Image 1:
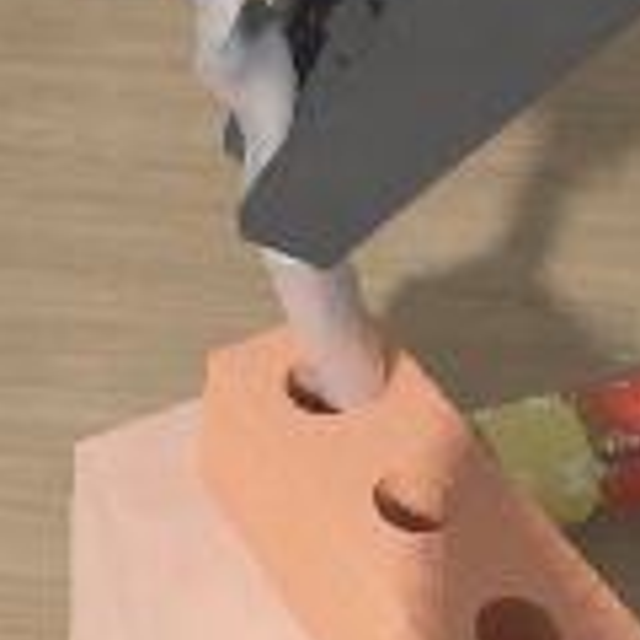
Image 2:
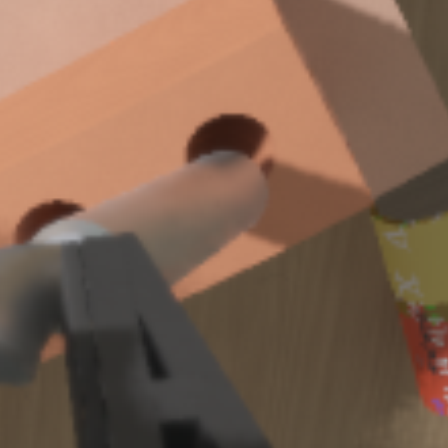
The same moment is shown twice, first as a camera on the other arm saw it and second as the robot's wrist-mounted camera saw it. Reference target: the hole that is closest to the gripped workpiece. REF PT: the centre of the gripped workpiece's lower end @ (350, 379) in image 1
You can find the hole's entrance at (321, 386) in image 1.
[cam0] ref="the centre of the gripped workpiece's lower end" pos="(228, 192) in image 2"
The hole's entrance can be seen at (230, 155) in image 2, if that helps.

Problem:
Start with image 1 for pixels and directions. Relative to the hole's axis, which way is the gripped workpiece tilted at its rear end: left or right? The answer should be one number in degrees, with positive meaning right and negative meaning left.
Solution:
-11
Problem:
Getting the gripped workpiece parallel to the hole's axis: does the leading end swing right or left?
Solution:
left
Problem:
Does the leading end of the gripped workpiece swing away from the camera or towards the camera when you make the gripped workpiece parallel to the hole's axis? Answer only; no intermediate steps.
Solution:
towards
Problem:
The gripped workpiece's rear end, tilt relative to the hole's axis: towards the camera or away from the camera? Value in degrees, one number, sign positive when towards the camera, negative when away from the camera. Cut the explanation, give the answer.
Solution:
23
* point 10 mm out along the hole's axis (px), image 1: (329, 340)
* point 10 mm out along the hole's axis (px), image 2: (237, 189)
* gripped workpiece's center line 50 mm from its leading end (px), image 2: (83, 275)
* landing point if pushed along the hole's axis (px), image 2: (227, 185)
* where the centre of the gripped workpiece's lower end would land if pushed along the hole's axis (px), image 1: (348, 388)
